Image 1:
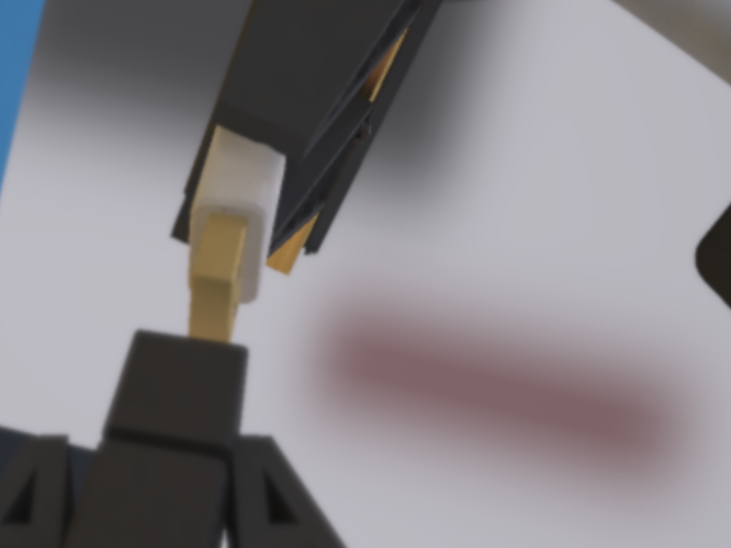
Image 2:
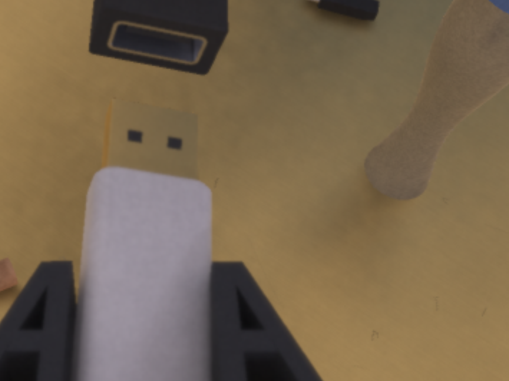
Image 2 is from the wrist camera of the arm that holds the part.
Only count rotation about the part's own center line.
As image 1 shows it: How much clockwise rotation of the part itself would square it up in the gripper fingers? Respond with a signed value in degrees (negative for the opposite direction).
14
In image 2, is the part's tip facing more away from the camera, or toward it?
Away
